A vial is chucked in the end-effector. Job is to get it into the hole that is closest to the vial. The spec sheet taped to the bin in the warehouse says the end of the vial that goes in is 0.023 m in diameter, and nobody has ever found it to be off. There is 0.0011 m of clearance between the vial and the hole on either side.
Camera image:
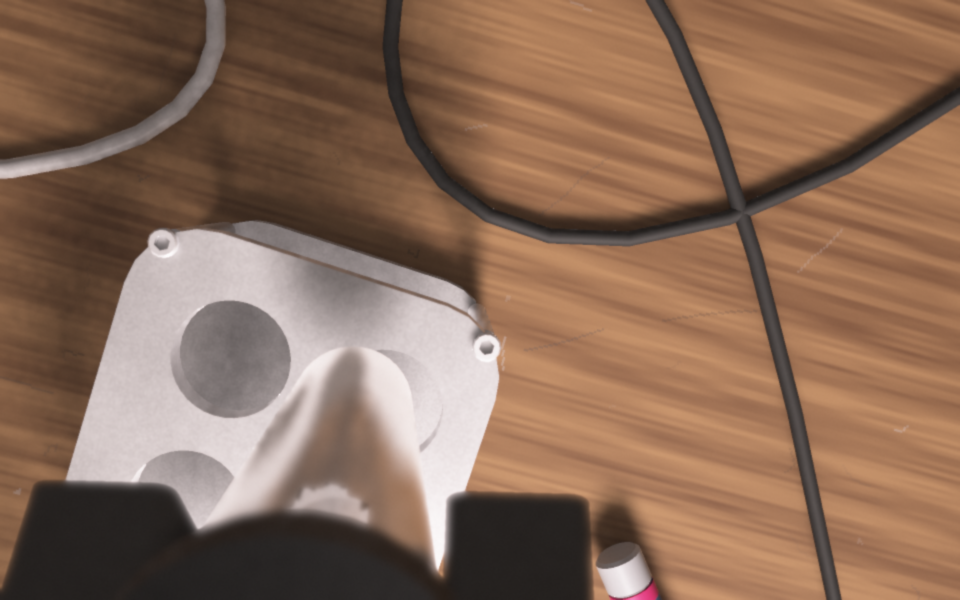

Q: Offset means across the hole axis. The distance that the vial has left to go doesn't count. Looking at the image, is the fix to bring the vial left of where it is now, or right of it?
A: The fix is to bring it right.
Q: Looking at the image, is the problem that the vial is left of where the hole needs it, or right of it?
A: It's left of it.
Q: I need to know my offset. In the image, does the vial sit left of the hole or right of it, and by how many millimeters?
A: Left of it, 4.9 mm
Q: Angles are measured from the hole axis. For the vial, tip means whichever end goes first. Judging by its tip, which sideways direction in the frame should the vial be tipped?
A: Right
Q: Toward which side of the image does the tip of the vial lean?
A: Left
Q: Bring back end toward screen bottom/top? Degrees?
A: Toward screen bottom, 3°
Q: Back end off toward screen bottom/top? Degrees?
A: Toward screen top, 3°
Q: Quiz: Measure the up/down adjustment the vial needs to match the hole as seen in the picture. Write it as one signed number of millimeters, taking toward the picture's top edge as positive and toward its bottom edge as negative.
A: -4.7 mm
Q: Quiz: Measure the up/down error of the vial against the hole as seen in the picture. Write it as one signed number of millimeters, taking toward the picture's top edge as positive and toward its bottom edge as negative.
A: +4.7 mm
